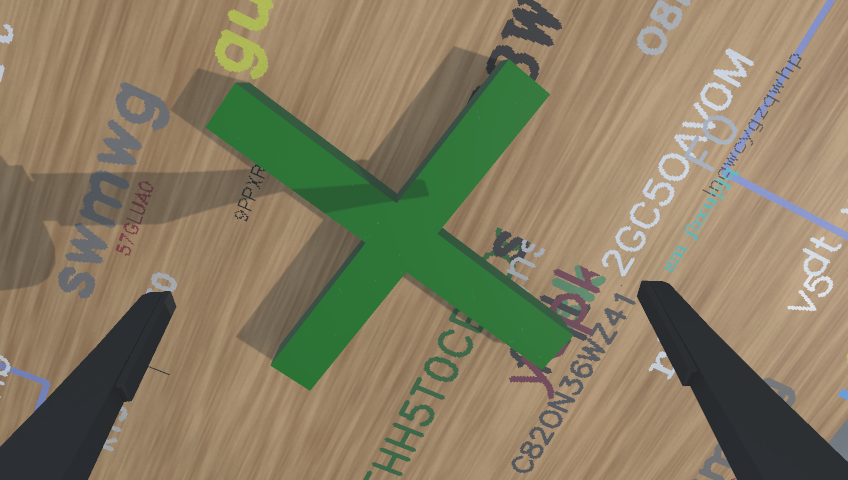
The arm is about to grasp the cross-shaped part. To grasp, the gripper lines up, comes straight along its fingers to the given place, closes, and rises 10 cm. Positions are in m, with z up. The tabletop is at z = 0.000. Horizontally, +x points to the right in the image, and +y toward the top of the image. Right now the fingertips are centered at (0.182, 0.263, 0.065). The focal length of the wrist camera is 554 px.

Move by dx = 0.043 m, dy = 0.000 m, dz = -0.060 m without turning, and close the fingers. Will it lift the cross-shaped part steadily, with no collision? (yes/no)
no

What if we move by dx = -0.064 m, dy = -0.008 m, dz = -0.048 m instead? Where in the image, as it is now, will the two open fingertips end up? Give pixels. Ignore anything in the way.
(23, 266) and (364, 259)

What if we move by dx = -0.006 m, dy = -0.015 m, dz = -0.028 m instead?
(201, 310) and (572, 301)

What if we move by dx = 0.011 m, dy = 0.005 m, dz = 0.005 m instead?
(214, 284) and (702, 273)

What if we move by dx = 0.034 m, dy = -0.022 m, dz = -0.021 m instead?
(345, 345) and (722, 335)

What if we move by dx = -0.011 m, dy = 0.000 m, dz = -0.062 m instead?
(215, 226) and (529, 220)

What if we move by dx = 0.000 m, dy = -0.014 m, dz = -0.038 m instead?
(232, 291) and (581, 284)
